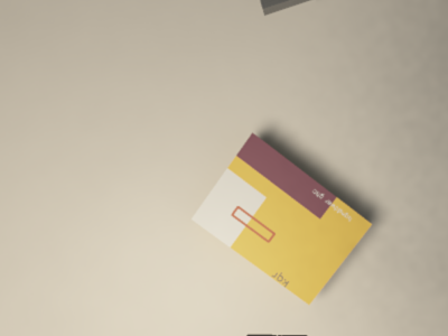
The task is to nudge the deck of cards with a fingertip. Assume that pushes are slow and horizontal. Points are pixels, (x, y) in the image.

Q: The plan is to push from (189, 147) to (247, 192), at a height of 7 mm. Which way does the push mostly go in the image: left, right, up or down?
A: right

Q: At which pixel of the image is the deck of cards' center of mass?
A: (283, 220)

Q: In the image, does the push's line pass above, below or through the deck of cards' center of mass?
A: Through it

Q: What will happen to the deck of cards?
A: It slides along with almost no turn.
